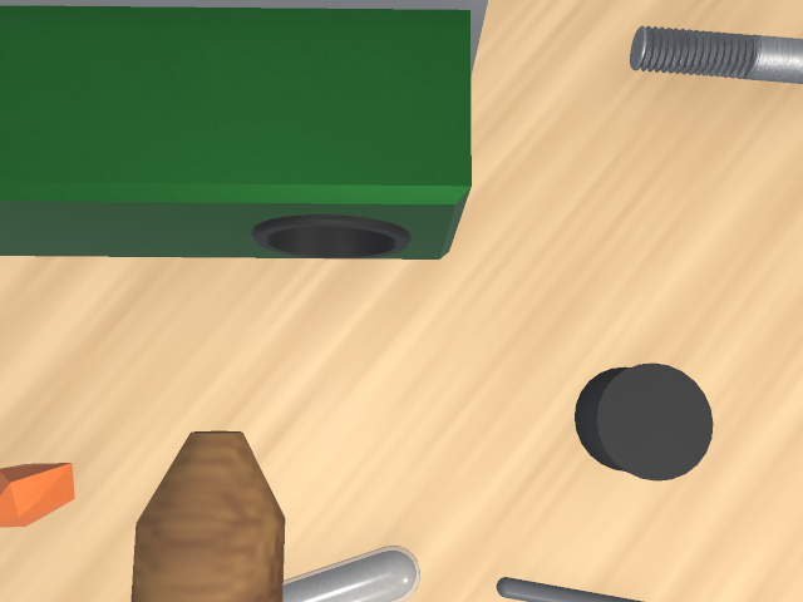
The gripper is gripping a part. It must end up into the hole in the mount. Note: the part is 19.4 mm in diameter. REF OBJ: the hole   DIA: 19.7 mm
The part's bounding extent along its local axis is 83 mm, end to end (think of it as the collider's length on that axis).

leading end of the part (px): (216, 432)
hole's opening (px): (332, 243)
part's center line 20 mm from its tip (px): (209, 584)
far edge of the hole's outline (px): (327, 256)
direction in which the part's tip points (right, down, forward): [0.01, -0.99, 0.15]
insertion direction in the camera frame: [0.01, -0.99, 0.15]
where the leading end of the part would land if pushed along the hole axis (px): (226, 236)
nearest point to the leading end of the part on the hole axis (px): (327, 431)
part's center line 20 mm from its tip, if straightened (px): (209, 584)
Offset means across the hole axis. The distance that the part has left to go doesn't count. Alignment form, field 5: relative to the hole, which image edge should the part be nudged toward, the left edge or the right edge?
Right edge
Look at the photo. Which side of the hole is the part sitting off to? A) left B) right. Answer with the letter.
A
